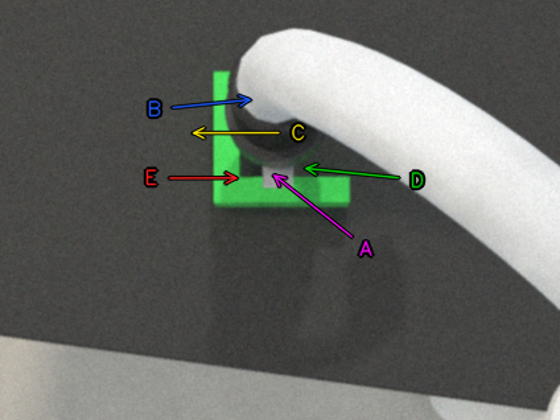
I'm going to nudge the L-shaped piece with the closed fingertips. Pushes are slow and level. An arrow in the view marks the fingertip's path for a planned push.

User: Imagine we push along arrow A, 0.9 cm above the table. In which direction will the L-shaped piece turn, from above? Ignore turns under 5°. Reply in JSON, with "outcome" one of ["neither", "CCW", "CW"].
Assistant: {"outcome": "CCW"}
